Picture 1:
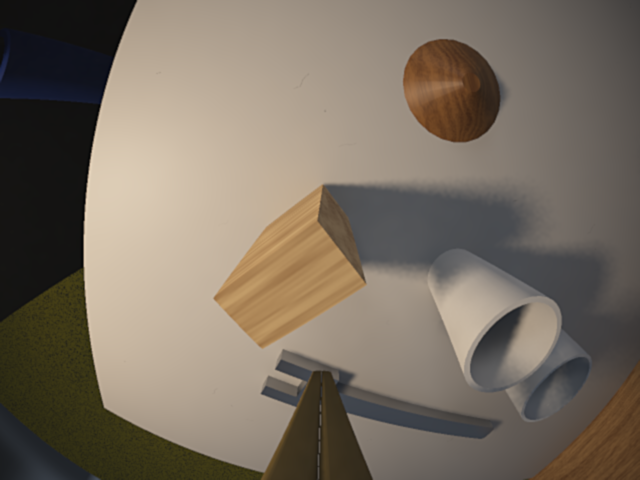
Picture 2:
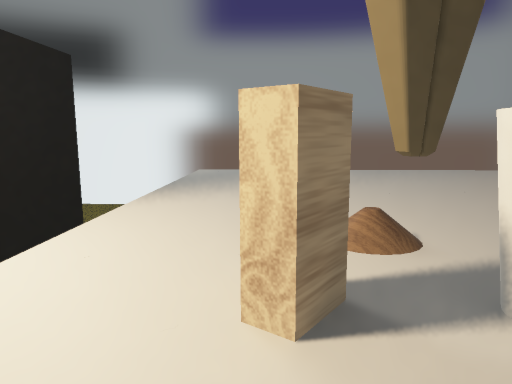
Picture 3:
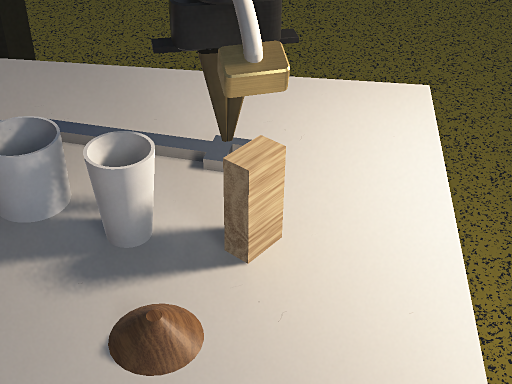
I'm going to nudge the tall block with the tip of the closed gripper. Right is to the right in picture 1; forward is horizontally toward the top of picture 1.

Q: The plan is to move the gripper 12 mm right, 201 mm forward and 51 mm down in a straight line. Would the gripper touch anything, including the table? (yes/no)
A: yes
